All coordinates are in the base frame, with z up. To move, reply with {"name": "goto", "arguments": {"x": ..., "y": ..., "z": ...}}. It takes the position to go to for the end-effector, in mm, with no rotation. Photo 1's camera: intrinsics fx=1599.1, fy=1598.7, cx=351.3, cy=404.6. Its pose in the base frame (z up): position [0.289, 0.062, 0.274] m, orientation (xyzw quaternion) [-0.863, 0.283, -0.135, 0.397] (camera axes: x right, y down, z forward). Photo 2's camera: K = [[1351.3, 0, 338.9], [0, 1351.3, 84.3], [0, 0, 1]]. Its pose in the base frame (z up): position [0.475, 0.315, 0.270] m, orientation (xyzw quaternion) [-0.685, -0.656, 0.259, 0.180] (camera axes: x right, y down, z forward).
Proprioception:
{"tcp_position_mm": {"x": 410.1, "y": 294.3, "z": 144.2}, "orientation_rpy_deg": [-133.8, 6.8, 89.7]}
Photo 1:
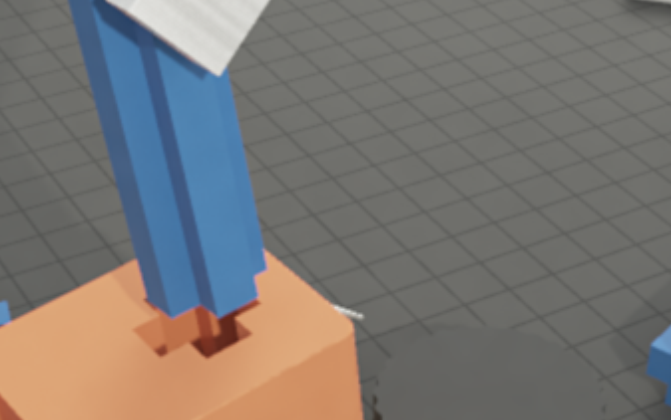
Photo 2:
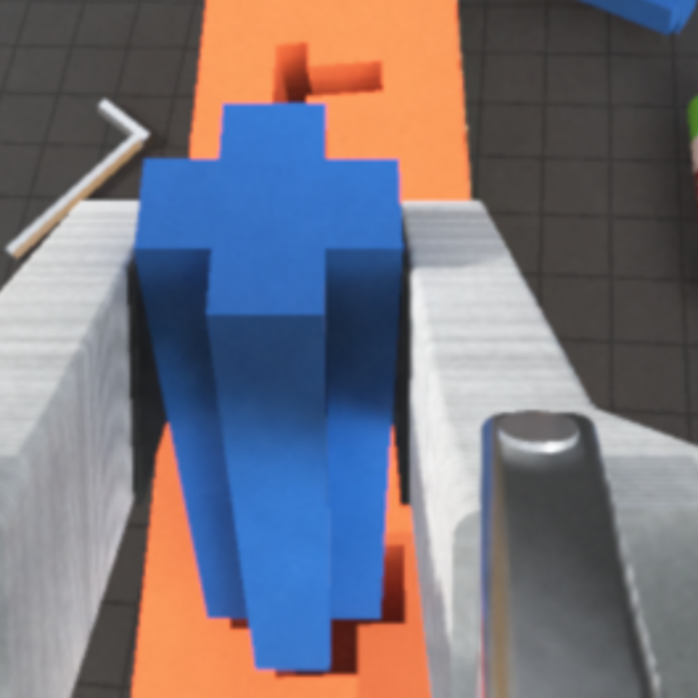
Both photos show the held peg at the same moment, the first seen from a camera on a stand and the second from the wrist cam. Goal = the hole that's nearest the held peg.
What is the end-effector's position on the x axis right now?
410.1
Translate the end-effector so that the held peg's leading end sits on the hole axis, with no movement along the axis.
{"name": "goto", "arguments": {"x": 407.4, "y": 296.4, "z": 143.9}}
